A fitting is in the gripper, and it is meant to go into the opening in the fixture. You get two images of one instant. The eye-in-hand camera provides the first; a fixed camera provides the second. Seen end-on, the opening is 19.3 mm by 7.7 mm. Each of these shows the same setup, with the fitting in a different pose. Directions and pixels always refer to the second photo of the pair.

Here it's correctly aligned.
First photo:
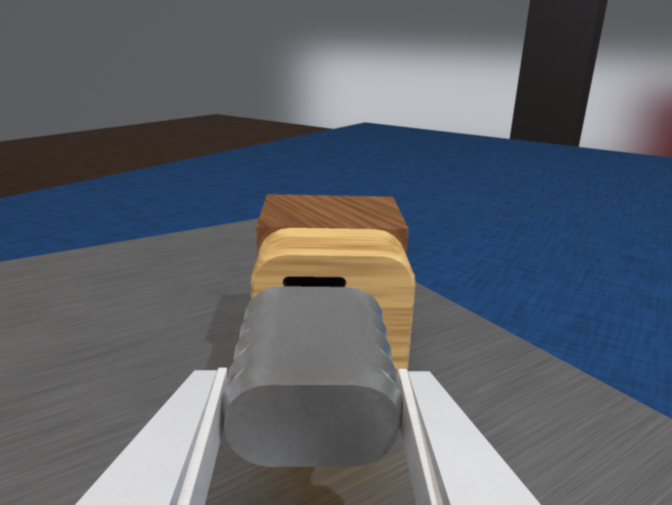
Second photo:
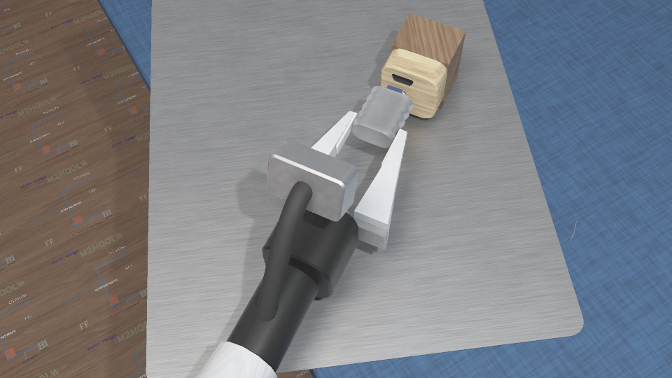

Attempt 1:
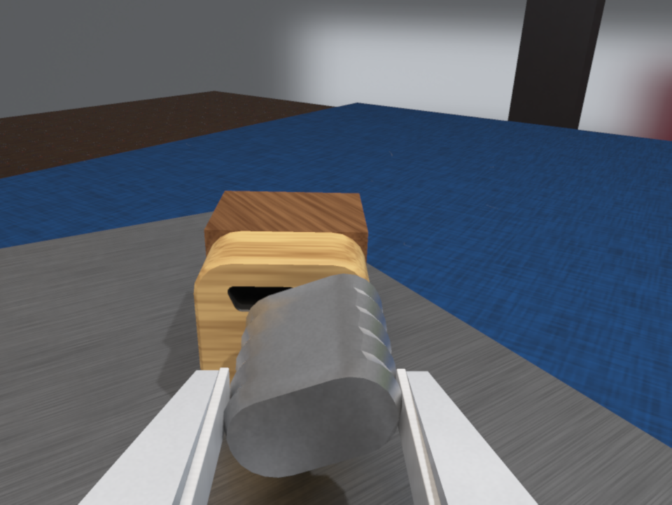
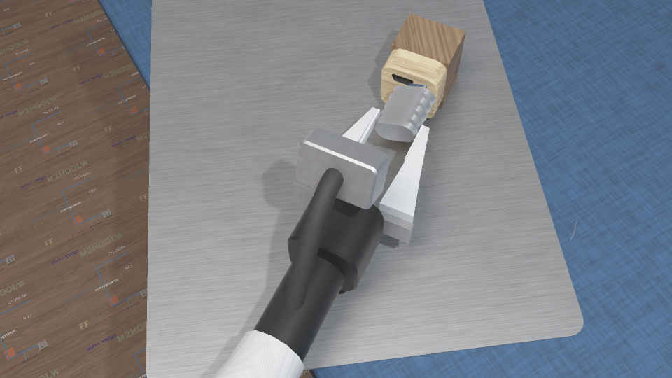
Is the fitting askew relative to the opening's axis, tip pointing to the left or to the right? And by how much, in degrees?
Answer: 0°

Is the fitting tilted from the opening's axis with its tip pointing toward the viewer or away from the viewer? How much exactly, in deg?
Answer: 0°

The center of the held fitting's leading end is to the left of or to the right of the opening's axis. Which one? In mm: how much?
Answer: Right, 14.9 mm

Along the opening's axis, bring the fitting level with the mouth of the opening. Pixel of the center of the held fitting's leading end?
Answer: x=419, y=86

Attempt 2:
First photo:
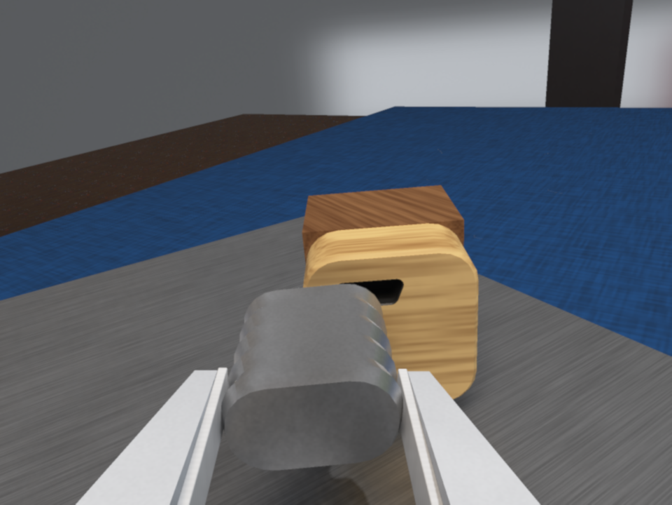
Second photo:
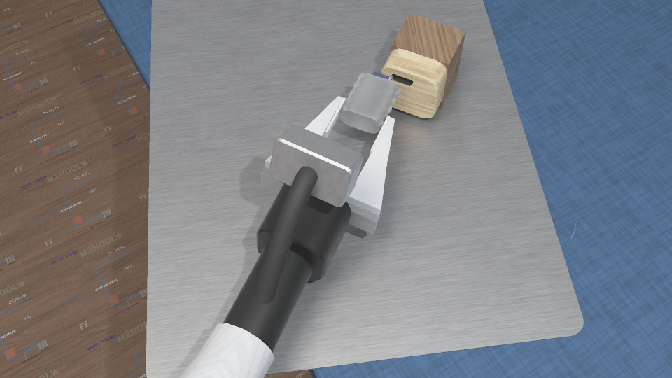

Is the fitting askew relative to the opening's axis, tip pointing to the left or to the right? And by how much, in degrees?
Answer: Left, 2°

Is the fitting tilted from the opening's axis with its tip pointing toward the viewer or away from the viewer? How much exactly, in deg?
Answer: Away, 1°

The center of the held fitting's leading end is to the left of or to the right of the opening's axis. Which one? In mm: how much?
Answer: Left, 15.8 mm

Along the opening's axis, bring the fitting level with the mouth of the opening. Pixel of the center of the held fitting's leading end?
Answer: x=384, y=75

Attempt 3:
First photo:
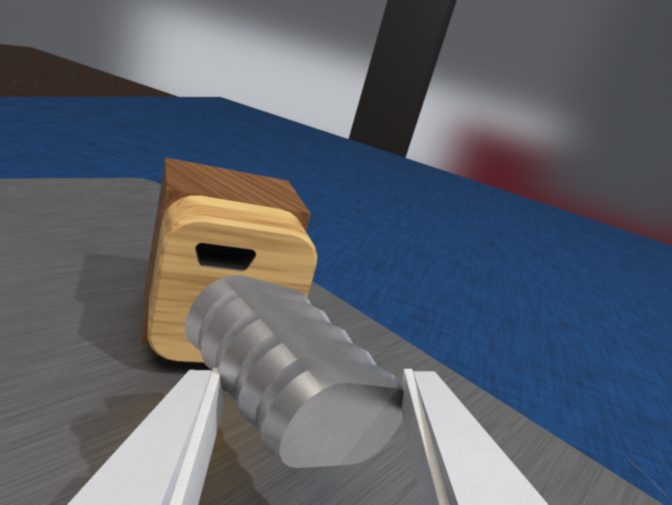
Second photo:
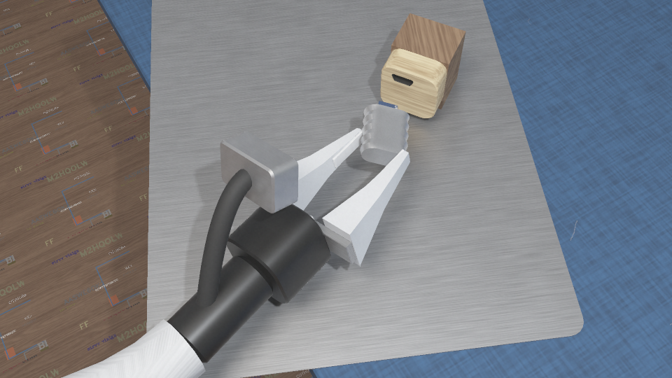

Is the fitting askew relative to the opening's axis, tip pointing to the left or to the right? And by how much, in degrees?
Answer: Left, 19°

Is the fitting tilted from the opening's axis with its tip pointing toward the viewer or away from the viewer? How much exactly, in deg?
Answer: Away, 6°

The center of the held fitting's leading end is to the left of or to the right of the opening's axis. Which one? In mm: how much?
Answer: Left, 1.1 mm

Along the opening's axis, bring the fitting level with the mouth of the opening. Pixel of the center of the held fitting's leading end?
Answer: x=401, y=78

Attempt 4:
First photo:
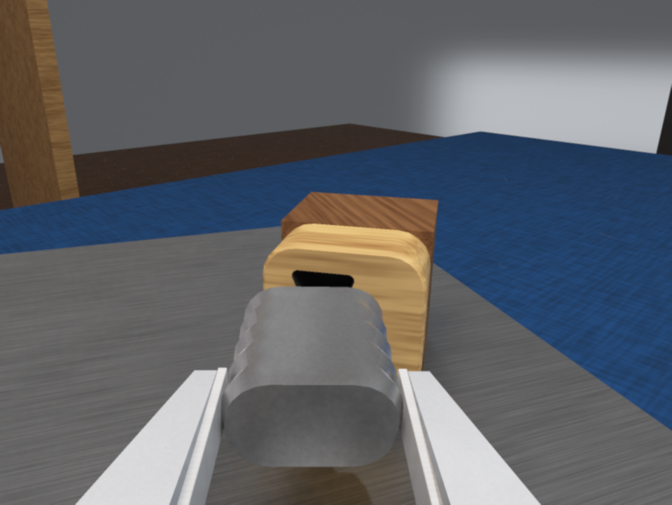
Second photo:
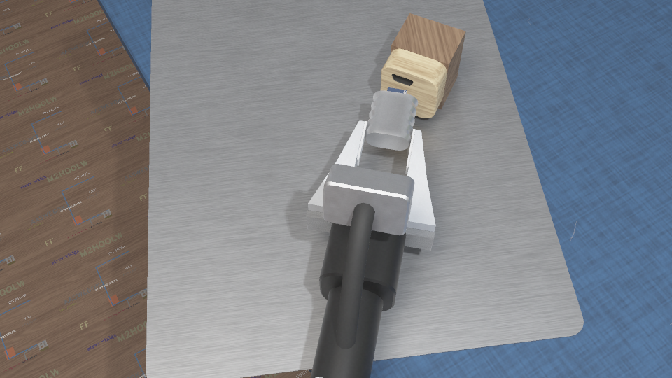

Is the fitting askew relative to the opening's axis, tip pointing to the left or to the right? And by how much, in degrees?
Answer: Left, 14°

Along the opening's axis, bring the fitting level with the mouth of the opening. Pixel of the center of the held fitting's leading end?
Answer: x=402, y=81

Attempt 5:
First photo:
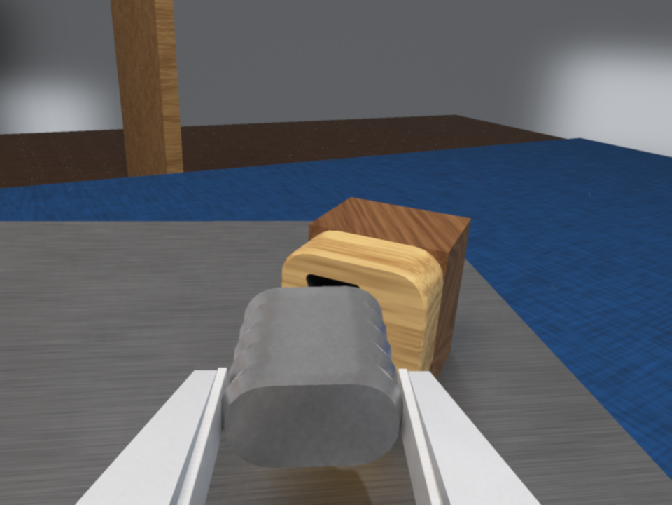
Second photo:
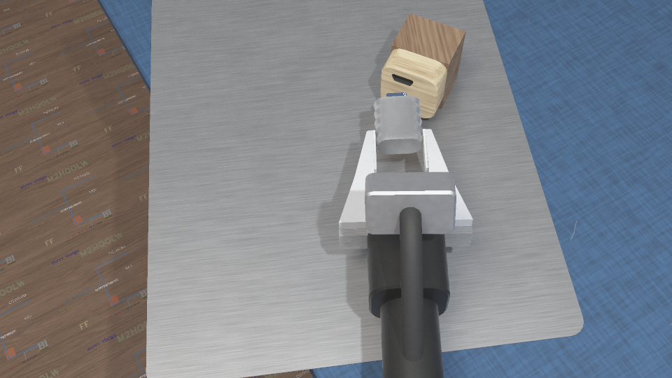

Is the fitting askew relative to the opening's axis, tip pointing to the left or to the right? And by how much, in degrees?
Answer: Left, 24°

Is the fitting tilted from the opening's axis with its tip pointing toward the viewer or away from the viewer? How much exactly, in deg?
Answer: Away, 8°

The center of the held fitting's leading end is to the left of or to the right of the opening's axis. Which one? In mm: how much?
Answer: Right, 1.5 mm

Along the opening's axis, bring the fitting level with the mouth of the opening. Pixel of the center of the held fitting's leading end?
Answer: x=405, y=77
